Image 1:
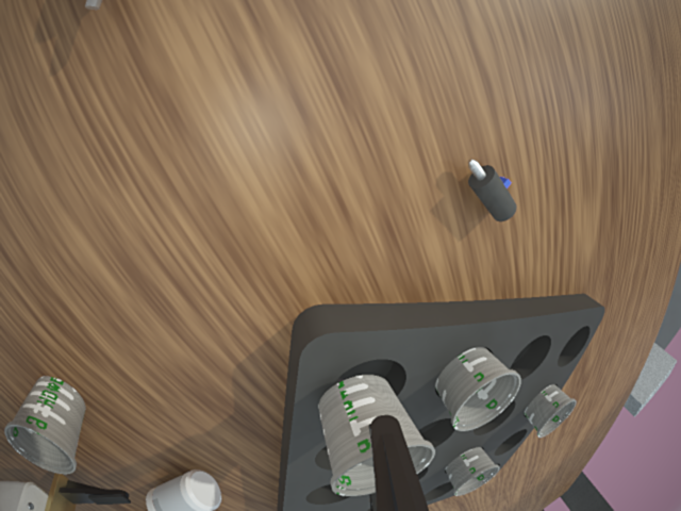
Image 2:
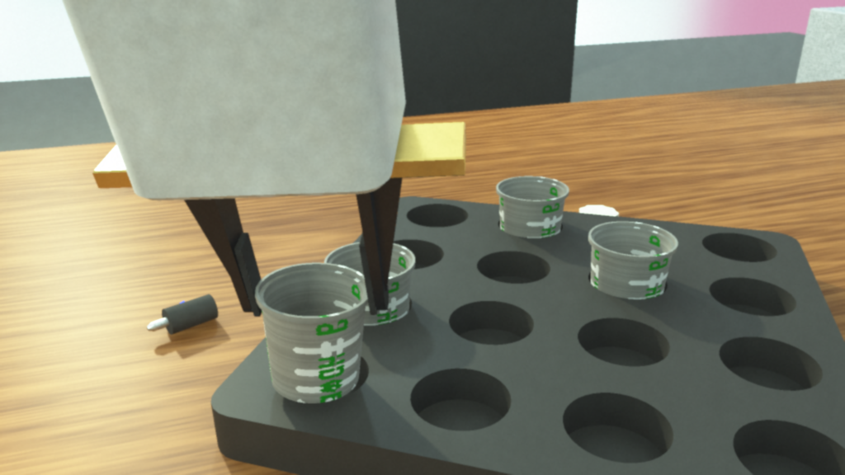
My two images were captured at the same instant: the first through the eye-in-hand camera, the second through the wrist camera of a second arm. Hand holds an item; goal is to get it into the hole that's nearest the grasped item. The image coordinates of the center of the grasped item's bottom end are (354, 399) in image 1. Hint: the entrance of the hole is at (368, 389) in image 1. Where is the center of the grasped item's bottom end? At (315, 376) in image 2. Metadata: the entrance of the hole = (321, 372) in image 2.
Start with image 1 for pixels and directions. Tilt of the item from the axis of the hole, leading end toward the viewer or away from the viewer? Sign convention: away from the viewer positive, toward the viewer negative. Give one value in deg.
-3
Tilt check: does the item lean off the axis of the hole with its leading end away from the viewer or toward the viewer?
toward
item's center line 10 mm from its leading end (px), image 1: (362, 418)
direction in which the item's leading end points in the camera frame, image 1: [-0.27, -0.46, 0.85]
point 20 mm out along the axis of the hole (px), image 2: (317, 326)
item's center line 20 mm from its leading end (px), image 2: (314, 328)
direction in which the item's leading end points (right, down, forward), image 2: [-0.04, 0.91, 0.41]
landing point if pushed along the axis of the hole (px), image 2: (316, 385)
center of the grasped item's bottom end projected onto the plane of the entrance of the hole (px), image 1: (352, 393)
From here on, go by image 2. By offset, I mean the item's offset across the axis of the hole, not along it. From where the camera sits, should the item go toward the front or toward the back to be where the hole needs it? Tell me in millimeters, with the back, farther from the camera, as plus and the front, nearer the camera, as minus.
+7 mm
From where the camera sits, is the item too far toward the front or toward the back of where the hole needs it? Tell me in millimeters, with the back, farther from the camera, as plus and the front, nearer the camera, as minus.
-7 mm
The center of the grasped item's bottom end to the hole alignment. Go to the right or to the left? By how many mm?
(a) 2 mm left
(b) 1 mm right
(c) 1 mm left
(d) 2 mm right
d
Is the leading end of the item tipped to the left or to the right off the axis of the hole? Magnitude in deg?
3 deg left
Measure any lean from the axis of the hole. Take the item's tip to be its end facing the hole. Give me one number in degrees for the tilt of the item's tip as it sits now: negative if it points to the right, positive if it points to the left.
+3°
